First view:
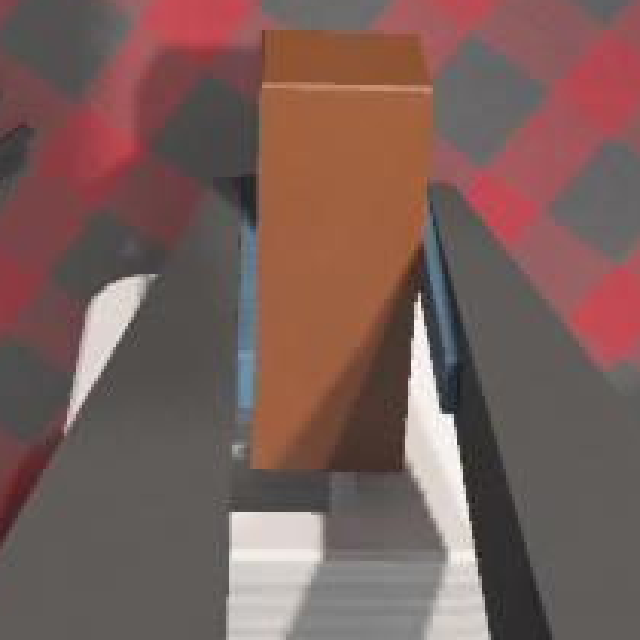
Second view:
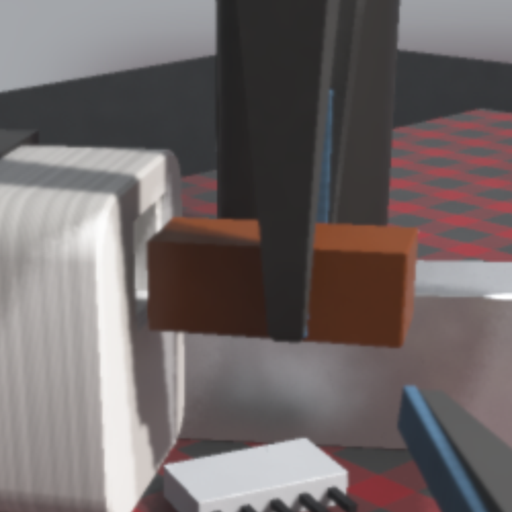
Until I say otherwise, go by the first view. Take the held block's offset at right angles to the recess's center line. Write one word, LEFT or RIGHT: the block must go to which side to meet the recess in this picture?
LEFT

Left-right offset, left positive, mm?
-7.4 mm

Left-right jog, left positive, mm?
7.4 mm
